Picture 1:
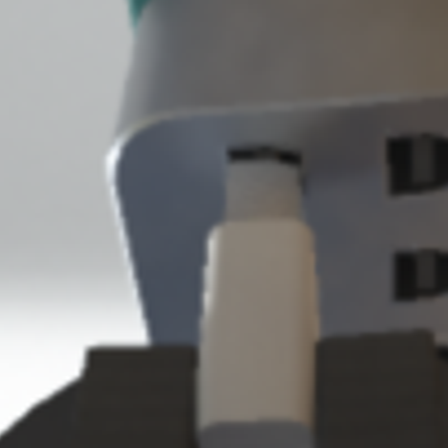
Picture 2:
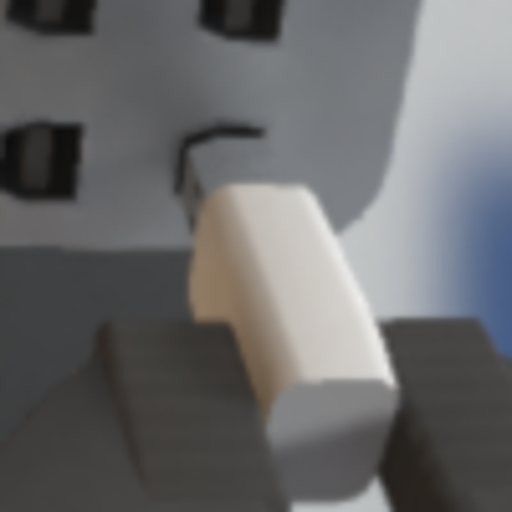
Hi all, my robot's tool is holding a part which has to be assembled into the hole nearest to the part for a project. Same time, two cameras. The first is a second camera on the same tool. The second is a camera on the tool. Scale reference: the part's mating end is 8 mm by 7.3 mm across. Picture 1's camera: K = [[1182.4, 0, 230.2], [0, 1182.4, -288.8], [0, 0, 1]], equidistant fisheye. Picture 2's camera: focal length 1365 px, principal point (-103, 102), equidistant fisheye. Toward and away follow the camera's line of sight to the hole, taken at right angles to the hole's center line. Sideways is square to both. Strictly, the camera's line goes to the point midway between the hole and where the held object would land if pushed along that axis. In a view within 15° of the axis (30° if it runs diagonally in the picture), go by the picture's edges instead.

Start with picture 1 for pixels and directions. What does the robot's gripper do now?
It's lined up and straight, so slide it straight in.
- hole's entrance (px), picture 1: (266, 177)
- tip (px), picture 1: (266, 188)
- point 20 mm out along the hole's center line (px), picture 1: (263, 306)
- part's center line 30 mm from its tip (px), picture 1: (260, 397)
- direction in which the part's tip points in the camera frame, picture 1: [0.04, -0.28, 0.96]
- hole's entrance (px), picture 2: (218, 166)
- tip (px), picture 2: (222, 174)
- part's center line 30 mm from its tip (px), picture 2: (300, 378)
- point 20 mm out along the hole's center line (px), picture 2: (266, 288)
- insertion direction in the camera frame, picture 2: [0.01, -0.45, 0.89]
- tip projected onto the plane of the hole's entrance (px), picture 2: (218, 165)
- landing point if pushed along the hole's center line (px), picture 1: (266, 178)
